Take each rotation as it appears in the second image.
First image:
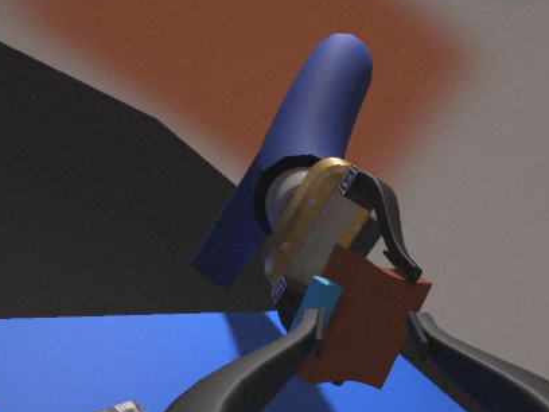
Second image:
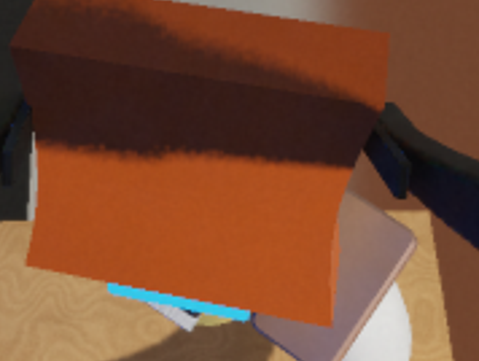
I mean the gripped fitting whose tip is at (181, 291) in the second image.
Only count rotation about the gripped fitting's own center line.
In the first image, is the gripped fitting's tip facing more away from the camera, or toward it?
Toward
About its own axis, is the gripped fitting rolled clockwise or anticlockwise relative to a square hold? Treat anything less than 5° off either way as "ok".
Clockwise
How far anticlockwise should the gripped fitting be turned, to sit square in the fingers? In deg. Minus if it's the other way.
12
